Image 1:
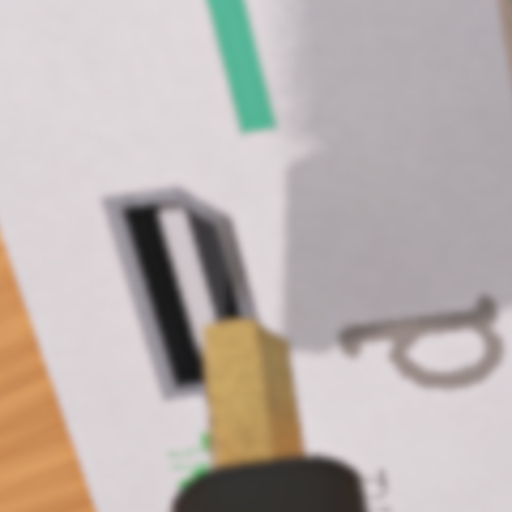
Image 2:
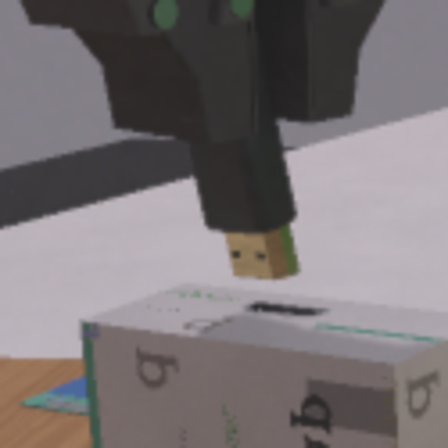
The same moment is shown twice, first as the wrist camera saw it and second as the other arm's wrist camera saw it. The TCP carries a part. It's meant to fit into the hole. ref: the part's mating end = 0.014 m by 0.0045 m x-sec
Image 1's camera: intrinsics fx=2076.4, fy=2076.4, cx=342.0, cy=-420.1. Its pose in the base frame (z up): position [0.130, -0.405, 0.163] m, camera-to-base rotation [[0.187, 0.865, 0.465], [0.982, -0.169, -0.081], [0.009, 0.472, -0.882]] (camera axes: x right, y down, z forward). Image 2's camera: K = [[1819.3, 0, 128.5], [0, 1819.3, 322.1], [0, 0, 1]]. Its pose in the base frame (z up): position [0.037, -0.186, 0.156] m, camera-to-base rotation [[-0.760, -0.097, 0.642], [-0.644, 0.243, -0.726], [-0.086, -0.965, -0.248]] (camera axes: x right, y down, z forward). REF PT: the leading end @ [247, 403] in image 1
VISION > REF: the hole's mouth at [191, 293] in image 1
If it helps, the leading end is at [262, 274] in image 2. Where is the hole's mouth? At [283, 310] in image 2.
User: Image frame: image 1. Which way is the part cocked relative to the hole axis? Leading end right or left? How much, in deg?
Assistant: 8 degrees left
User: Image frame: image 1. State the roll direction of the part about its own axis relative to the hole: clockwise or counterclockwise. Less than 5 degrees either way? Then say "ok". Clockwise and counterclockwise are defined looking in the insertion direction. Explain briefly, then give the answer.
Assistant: Across its leading end, its midline runs from [205, 409] to [289, 398]
Matched to the hole, that would run from [206, 413] to [288, 393]
So it's rolled about 10° clockwise
Final answer: Clockwise
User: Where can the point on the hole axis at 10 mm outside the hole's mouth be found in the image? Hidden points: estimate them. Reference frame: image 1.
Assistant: [180, 442]
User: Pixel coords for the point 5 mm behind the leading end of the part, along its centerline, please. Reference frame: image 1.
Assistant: [258, 485]
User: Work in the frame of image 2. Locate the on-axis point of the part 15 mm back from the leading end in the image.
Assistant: [244, 190]
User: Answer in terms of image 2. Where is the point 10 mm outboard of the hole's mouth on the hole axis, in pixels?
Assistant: [279, 253]
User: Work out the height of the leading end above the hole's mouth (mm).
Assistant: 6.9
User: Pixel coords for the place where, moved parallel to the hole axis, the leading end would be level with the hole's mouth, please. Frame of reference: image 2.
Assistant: [265, 313]
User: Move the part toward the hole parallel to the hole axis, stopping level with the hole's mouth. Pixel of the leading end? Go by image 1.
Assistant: [251, 303]
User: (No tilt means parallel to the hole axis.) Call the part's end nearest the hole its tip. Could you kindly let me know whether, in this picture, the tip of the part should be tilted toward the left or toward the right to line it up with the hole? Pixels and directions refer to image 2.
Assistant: The tip should be tilted toward the left.
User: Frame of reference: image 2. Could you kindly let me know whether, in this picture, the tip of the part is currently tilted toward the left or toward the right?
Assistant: The tip is tilted toward the right.
